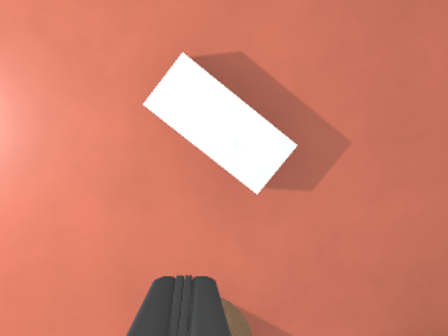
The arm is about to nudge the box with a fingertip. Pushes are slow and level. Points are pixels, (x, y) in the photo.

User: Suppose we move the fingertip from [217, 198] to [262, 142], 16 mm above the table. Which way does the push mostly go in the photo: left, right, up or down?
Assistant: up

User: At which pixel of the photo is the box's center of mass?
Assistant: [220, 124]

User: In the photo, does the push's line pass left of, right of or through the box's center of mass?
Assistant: Right of it

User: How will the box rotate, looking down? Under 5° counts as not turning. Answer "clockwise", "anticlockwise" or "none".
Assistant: anticlockwise
